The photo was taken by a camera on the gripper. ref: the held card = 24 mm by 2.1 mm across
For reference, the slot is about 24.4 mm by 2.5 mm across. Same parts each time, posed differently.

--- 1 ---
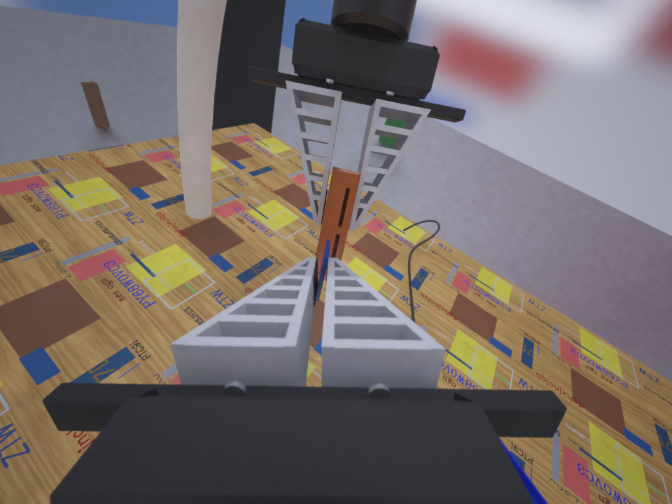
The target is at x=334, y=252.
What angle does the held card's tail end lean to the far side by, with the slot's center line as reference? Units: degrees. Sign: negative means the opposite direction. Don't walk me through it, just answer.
0.0
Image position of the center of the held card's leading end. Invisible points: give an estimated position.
x=324, y=258
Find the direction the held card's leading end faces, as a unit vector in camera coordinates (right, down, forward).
[0.00, -0.30, 0.95]

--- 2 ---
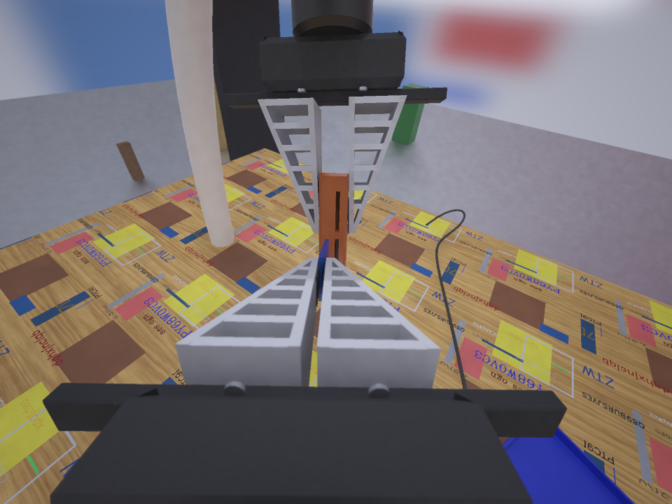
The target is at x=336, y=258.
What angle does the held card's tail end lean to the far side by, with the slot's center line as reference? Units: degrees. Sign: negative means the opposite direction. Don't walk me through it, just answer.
2.0
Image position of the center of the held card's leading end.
x=326, y=258
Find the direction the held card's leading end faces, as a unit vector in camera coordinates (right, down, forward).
[0.07, -0.31, 0.95]

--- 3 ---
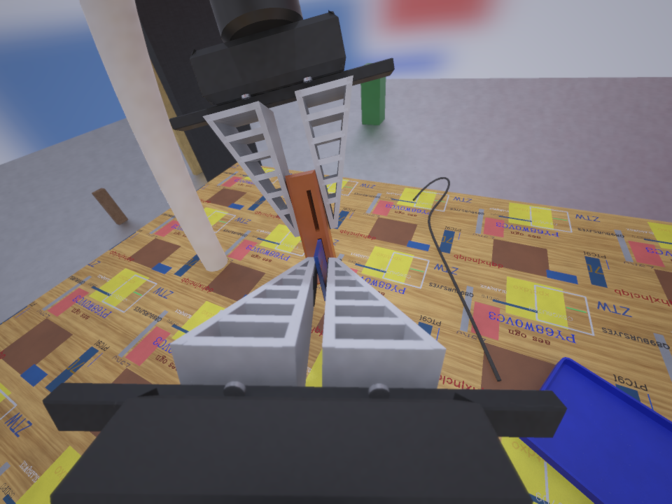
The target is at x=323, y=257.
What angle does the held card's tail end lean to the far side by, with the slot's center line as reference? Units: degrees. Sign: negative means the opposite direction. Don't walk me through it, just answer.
0.1
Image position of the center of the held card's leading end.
x=323, y=258
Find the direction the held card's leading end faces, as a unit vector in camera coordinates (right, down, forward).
[0.00, -0.30, 0.95]

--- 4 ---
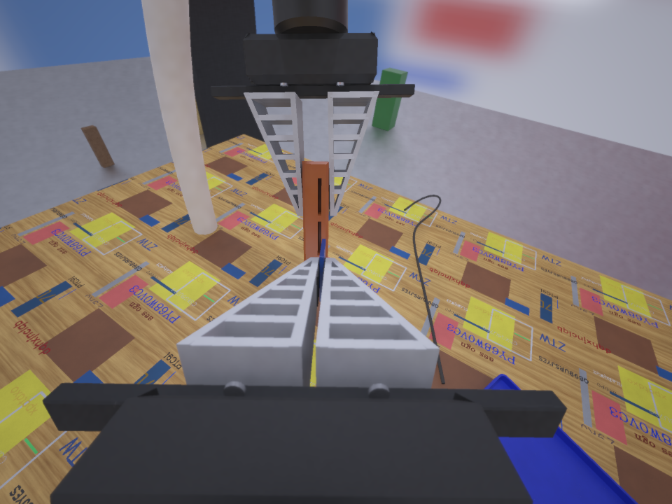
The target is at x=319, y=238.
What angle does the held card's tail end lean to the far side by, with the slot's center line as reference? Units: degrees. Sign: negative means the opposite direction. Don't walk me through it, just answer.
-0.4
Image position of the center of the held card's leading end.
x=323, y=257
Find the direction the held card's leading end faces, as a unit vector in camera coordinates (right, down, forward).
[-0.01, -0.31, 0.95]

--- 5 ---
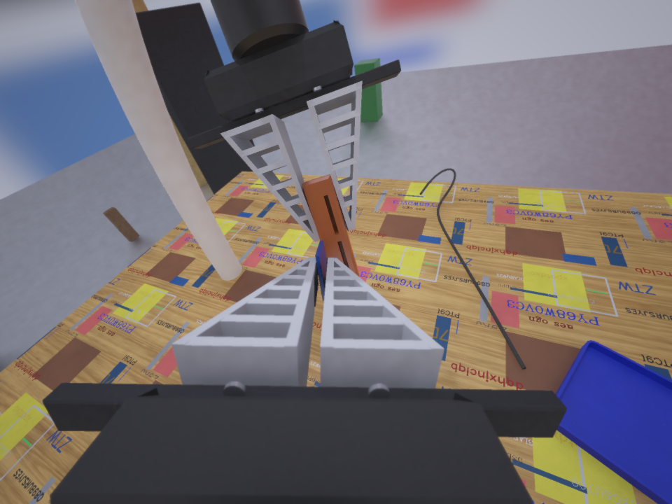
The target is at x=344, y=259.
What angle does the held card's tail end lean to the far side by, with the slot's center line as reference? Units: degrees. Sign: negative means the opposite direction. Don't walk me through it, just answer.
-2.0
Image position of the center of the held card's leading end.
x=324, y=259
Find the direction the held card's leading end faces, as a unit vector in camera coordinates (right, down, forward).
[0.02, -0.27, 0.96]

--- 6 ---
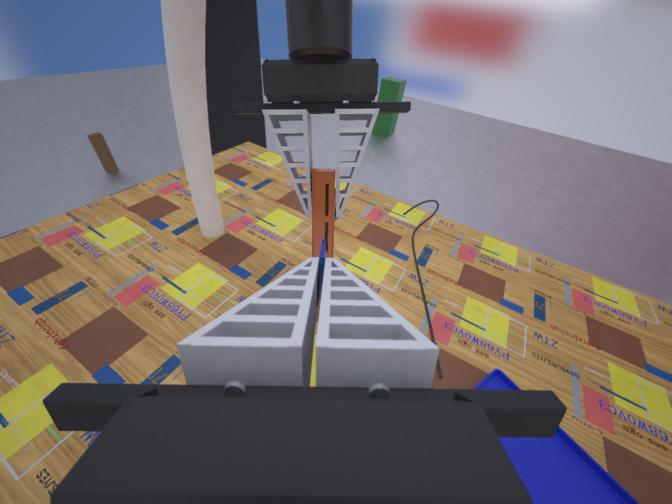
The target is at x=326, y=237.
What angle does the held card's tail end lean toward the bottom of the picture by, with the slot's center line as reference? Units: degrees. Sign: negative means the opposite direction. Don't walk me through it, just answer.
0.0
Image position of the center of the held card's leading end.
x=324, y=258
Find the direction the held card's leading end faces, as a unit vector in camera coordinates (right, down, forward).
[0.00, -0.30, 0.95]

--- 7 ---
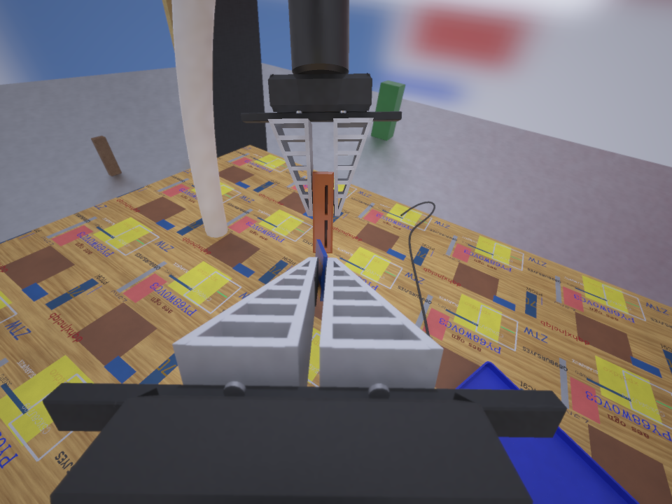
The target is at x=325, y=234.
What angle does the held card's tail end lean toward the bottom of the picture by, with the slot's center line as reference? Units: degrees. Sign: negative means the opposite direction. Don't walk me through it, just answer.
0.4
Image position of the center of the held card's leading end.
x=316, y=258
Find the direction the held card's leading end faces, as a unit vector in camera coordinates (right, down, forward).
[-0.17, -0.29, 0.94]

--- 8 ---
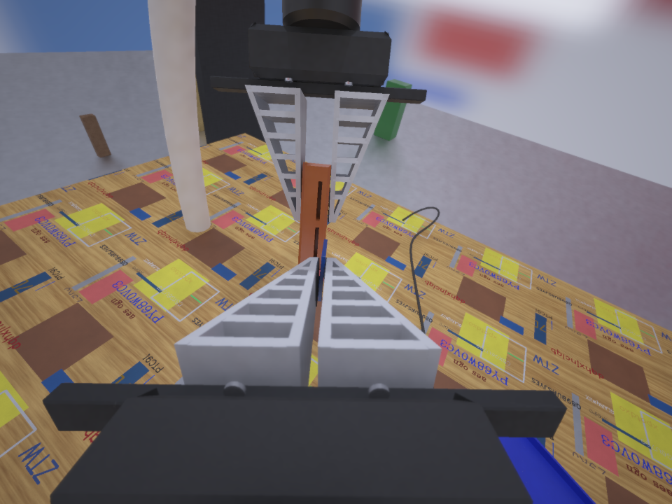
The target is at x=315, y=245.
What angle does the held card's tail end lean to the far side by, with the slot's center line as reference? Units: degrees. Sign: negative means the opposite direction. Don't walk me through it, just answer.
0.0
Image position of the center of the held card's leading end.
x=324, y=258
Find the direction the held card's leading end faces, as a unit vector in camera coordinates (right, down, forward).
[0.00, -0.30, 0.95]
